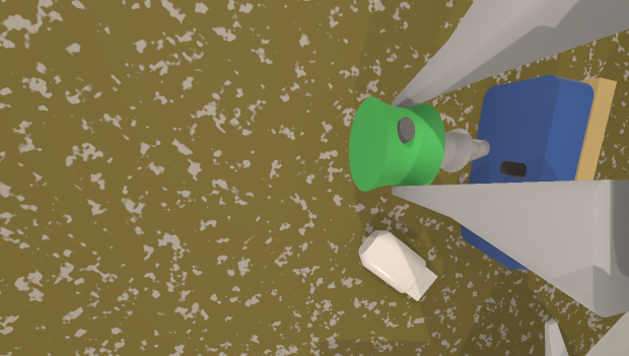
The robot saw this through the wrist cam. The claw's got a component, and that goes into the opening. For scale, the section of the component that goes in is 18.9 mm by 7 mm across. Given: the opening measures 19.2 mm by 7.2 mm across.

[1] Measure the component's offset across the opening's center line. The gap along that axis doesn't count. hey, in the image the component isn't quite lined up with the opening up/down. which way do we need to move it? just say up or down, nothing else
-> down
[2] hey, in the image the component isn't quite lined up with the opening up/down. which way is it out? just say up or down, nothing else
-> up
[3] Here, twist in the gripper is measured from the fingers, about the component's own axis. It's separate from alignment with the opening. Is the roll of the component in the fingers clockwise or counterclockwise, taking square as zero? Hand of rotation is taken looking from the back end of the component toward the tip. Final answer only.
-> counterclockwise
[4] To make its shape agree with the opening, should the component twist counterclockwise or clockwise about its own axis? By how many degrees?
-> 22 deg clockwise
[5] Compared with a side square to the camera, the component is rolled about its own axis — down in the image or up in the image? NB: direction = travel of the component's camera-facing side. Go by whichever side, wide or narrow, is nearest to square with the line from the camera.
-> up
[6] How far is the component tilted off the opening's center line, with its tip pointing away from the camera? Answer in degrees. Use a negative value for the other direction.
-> +8
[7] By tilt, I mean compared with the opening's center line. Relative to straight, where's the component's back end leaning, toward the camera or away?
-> It's leaning toward the camera.
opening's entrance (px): [512, 169]
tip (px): [475, 152]
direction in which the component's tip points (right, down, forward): [0.92, 0.00, 0.40]
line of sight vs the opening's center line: 50 deg
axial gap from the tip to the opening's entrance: 22.2 mm
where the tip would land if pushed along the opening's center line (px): [515, 157]
